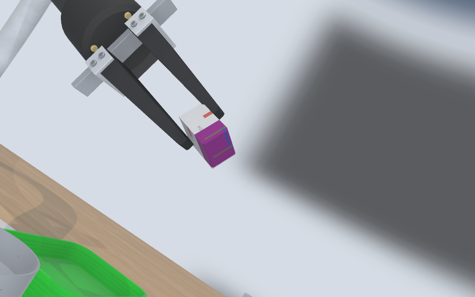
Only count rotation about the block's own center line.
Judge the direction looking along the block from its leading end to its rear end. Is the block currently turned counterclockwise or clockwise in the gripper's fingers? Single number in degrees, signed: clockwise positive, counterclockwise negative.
18
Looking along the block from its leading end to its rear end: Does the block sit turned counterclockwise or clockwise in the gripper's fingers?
clockwise
